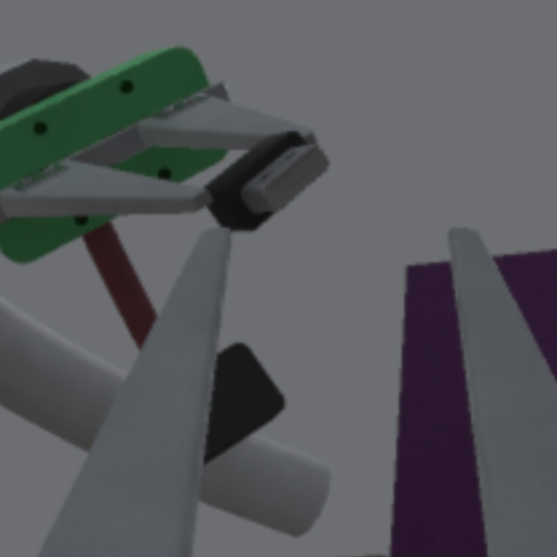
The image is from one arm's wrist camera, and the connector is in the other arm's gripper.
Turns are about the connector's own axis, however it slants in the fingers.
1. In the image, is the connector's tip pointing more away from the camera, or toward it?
Toward
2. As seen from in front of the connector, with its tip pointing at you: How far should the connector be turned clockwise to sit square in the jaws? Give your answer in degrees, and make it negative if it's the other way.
9
